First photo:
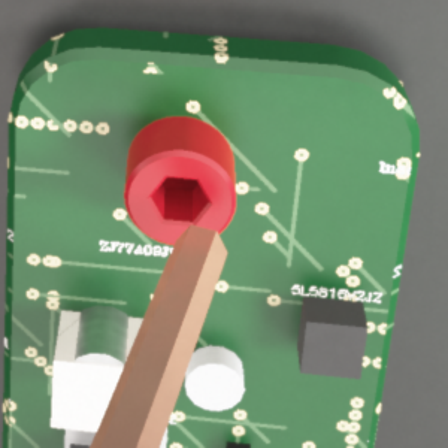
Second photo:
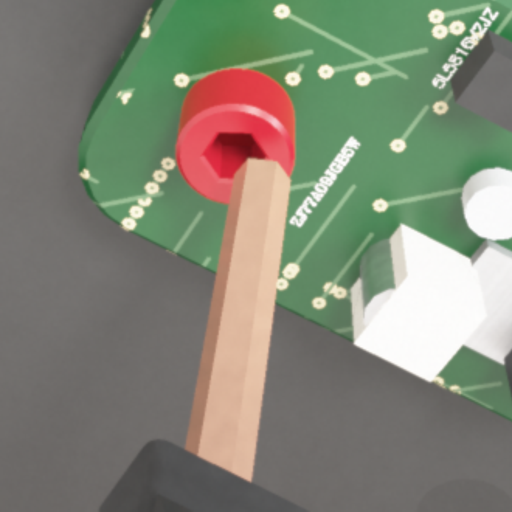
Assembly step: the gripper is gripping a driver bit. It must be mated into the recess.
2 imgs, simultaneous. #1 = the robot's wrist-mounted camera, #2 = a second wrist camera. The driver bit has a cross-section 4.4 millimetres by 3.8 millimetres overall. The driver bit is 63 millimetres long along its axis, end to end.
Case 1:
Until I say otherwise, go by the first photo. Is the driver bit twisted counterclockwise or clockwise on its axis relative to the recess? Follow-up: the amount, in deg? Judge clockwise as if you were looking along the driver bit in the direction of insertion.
Clockwise, 1°
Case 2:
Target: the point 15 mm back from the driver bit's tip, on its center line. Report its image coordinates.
x=157, y=362
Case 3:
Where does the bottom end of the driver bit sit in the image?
x=202, y=244
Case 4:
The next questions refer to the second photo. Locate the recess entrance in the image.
x=234, y=158
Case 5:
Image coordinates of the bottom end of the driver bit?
x=262, y=175
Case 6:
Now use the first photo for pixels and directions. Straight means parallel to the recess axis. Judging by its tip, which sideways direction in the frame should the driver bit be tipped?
Left
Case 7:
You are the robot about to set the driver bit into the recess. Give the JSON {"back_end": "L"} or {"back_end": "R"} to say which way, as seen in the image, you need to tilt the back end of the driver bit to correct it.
{"back_end": "R"}
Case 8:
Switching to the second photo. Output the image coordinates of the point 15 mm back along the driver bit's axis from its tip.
x=238, y=331
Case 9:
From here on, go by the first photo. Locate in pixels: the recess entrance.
x=179, y=201
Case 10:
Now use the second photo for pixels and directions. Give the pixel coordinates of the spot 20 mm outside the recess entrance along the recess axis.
x=222, y=321
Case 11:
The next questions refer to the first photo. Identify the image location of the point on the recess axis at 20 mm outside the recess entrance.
x=177, y=357
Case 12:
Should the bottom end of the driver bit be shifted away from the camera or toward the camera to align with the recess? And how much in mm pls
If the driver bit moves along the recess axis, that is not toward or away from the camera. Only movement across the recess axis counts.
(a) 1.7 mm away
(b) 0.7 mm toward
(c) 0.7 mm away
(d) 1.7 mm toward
d
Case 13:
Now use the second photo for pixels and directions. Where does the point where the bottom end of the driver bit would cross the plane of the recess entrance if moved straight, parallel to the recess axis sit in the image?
x=263, y=148
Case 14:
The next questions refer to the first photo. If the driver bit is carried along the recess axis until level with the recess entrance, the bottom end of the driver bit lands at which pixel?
x=201, y=218
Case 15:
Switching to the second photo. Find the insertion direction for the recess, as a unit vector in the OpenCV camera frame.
[0.09, -0.41, 0.91]
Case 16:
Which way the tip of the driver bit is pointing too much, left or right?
It points too much to the right.
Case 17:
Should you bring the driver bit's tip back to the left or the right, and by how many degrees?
The left, 5°
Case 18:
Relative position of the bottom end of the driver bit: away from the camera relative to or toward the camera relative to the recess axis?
Toward
